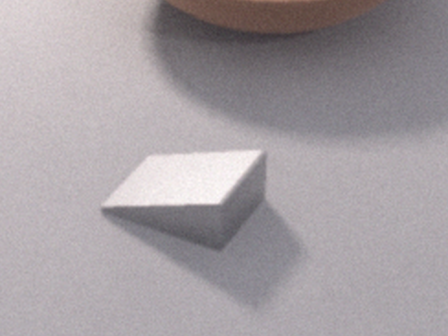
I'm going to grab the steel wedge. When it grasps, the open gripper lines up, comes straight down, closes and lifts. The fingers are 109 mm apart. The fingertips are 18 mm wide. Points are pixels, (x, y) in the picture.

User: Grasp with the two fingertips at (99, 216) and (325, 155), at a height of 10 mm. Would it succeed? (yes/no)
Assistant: no
